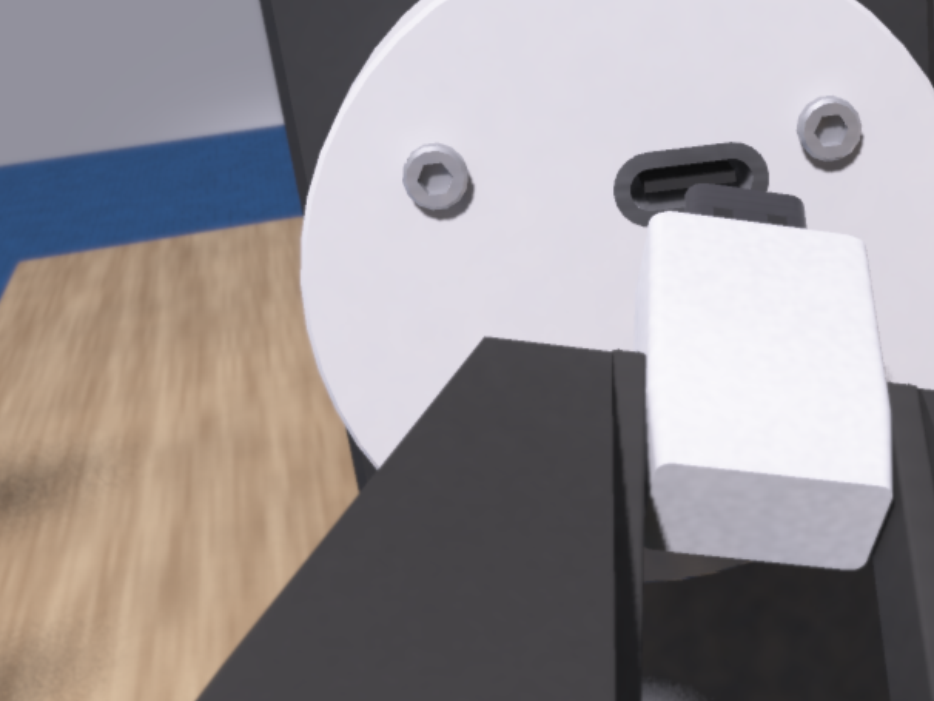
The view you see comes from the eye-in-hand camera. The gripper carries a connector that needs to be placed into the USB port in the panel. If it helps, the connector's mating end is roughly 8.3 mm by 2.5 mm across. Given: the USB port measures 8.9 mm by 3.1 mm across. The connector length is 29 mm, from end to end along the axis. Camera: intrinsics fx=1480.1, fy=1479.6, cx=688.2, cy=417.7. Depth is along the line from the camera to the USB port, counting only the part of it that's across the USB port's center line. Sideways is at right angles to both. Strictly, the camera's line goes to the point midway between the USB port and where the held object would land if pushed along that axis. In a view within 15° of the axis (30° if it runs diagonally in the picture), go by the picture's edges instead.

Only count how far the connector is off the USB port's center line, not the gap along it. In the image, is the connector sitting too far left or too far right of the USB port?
Right
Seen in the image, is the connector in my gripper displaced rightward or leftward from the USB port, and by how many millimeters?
Rightward, 2.6 mm
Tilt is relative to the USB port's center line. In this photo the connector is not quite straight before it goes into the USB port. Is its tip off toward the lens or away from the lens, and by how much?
Toward the lens, 17°
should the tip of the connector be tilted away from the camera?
yes
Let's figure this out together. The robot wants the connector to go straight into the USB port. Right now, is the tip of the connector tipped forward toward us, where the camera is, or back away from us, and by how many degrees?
Forward toward us, 17 degrees.
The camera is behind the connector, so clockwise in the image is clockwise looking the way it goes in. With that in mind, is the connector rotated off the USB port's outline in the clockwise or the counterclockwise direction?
It's rotated off in the clockwise direction.
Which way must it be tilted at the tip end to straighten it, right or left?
left
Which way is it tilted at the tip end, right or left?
right
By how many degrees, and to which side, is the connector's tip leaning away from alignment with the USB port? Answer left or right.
17 degrees, right
